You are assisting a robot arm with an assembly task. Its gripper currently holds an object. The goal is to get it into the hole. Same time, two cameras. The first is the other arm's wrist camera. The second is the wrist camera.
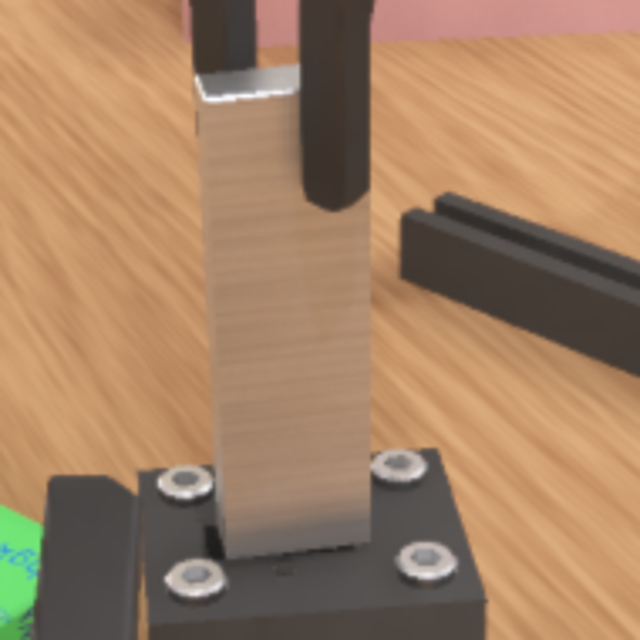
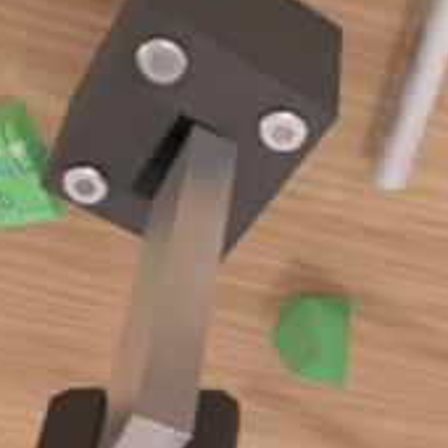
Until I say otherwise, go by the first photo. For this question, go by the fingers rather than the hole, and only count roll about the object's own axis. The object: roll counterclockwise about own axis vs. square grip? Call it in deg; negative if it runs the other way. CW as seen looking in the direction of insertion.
-31
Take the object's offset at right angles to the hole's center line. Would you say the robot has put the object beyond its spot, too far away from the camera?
No
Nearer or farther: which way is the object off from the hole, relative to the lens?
Nearer
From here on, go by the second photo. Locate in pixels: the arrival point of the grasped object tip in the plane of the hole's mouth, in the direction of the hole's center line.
x=195, y=168
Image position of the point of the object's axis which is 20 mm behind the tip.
x=175, y=267
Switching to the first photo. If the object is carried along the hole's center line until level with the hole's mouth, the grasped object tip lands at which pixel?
x=293, y=545
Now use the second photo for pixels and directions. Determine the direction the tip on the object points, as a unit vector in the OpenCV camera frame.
[0.05, -0.74, 0.68]
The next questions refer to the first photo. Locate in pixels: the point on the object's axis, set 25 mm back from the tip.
x=288, y=333
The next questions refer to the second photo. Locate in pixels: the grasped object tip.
x=194, y=174
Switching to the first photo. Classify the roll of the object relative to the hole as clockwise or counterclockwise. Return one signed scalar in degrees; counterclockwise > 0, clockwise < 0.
+5
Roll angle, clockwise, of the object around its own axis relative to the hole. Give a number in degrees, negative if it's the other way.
-5
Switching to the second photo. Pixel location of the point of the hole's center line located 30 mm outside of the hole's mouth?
x=142, y=312
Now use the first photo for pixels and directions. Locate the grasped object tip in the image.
x=293, y=535
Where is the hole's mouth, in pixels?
x=278, y=534
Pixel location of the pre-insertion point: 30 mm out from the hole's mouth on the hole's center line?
x=270, y=292
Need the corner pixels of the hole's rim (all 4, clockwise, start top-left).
x=203, y=521, x=346, y=510, x=355, y=546, x=207, y=557
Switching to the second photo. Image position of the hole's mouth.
x=175, y=166
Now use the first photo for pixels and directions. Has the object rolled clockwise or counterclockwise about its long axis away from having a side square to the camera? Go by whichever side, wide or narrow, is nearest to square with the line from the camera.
Counterclockwise
